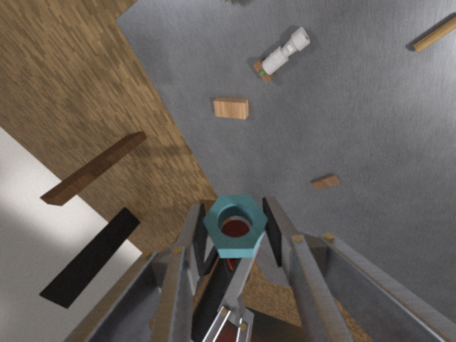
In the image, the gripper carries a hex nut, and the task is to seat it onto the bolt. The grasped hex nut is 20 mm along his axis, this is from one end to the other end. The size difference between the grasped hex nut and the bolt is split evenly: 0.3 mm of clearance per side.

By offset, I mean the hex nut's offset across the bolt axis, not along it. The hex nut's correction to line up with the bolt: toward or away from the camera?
Away
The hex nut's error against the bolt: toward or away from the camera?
Toward
